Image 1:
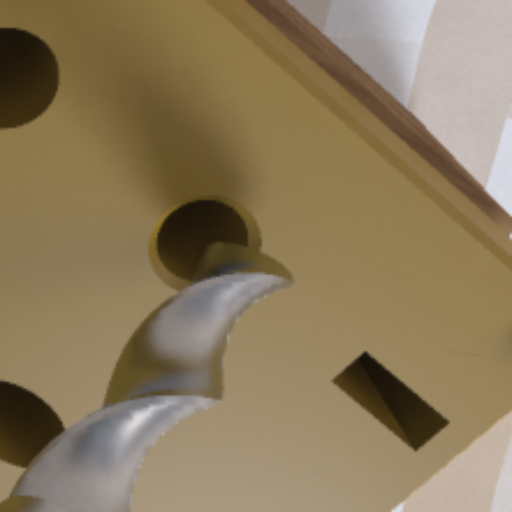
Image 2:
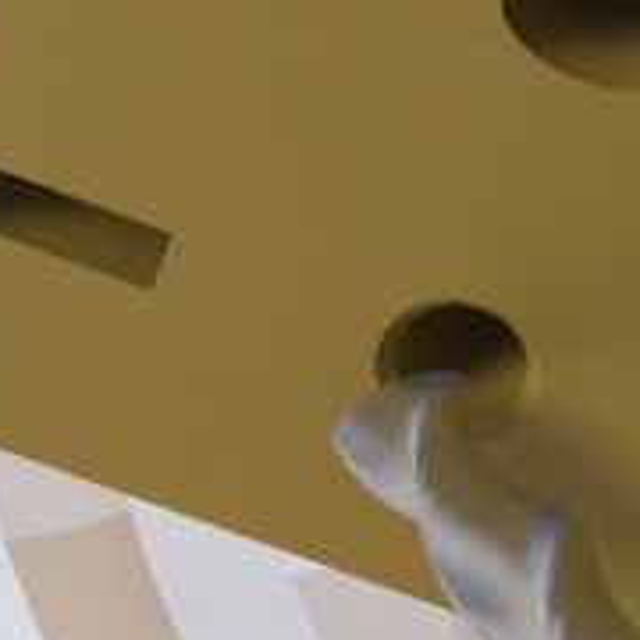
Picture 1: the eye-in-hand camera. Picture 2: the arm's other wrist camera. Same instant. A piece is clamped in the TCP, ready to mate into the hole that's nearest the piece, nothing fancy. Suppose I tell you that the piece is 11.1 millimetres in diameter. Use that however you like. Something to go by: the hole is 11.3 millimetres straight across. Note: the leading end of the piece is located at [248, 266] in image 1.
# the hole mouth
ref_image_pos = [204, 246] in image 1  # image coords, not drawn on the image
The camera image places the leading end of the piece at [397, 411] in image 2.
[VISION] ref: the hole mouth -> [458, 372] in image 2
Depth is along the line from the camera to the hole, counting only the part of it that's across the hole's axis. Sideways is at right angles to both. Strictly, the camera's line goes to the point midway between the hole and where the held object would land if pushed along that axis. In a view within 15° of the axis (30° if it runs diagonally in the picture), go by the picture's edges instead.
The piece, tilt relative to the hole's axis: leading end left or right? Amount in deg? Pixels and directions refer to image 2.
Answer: Left, 24 degrees
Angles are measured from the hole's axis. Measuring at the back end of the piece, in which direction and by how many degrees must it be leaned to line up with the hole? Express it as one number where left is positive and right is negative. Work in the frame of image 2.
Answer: +24°
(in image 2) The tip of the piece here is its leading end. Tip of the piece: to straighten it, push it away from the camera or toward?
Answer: Toward
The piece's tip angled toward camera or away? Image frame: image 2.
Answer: away
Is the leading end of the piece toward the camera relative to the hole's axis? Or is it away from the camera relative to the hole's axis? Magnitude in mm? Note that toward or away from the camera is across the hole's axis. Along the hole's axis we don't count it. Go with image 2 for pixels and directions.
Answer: Away, 2.4 mm
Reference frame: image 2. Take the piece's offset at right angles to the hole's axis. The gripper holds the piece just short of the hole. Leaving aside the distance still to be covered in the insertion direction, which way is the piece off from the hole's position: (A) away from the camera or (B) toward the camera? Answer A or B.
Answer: A
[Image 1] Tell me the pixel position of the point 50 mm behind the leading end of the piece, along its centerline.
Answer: [84, 496]
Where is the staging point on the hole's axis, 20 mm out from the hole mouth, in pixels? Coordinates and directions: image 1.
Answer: [250, 335]
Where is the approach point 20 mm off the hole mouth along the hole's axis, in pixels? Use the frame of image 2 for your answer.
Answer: [399, 522]
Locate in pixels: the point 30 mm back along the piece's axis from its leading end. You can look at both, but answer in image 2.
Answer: [523, 558]
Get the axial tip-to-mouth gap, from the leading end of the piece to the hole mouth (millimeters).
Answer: 4.2 mm
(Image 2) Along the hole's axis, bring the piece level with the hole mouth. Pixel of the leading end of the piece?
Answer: [410, 381]
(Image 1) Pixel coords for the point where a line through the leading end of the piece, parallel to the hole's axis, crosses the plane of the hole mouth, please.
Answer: [238, 248]
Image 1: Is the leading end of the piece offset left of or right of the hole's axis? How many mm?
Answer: Right, 3.4 mm
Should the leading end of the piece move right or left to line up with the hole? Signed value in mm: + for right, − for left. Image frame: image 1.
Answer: -3.4
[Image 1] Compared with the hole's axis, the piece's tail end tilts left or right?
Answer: Left
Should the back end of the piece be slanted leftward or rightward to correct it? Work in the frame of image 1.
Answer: It should be slanted rightward.
